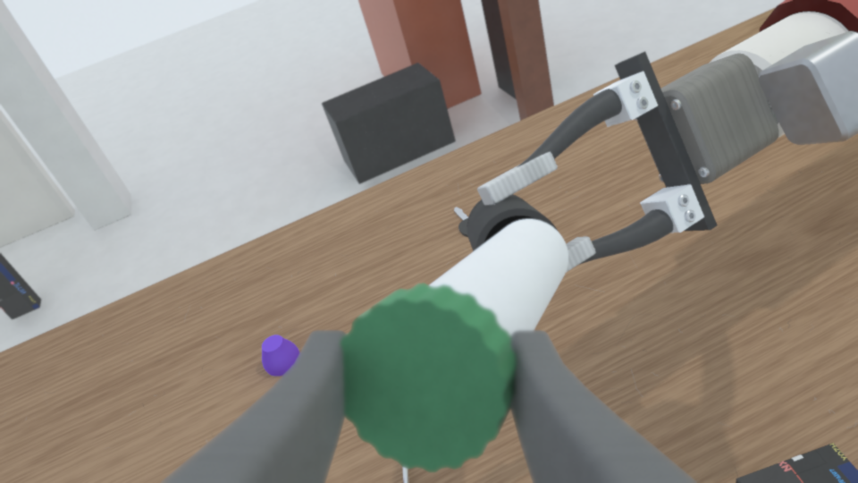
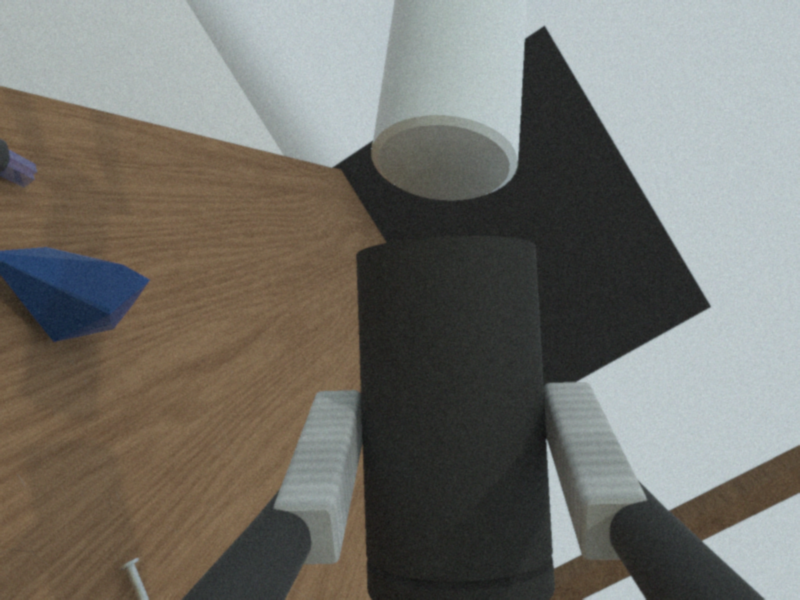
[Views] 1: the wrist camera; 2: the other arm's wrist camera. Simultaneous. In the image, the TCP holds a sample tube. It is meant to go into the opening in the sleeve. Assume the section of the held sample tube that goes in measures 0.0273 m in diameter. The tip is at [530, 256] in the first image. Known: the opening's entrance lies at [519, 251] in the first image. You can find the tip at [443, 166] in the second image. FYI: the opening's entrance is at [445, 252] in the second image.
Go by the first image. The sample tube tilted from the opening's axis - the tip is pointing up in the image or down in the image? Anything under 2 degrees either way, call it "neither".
neither
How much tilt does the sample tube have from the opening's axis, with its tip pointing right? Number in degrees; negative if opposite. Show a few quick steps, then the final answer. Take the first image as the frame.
Tip at [530, 256]
50 mm back along its center line: [499, 291]
If it were straight, that would be at [558, 291]
The difference has a component of 57.1 px left
At about 3.52 px/mm, that's 57.1 / 3.52 = 16.2 mm
Its rear end leans asin(16.2 / 50) = 19° that way, so its tip points right
So: 19
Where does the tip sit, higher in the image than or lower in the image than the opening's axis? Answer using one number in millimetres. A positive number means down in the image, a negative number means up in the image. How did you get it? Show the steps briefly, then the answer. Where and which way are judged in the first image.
Tip at [530, 256], opening at [519, 251]
Gap along the axis ≈ 15.8 mm
Pushed straight in, it lands at [523, 248]
Its miss has a component of 3.4 px up in the image
Scale that way ≈ 2.57 px/mm
Offset = 3.4 / 2.57 = 1.3 mm
So: -1.3
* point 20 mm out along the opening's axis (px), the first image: [527, 262]
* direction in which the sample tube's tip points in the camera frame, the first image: [0.32, -0.18, 0.93]
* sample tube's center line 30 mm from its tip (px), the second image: [456, 40]
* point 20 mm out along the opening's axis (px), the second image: [440, 148]
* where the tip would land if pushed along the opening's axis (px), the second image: [447, 250]
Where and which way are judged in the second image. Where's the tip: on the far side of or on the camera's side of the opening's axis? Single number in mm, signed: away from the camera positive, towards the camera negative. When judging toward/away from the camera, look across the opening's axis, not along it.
-2.2
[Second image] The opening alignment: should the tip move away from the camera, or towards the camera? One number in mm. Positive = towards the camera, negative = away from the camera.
-2.2
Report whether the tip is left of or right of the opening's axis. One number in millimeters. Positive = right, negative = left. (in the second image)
0.4
